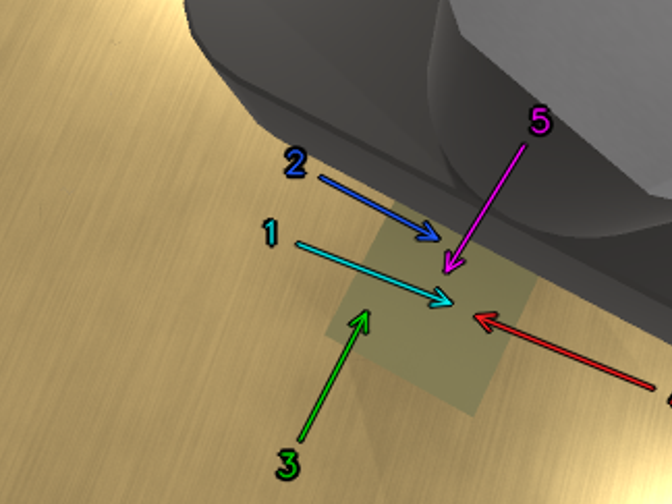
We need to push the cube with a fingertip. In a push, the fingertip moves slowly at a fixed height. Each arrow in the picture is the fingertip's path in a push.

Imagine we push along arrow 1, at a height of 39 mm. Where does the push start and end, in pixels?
From (298, 244) to (449, 303)

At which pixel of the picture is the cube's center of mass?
(430, 297)

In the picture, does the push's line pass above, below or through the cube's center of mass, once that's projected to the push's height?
Through it

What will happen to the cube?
It slides along with almost no turn.
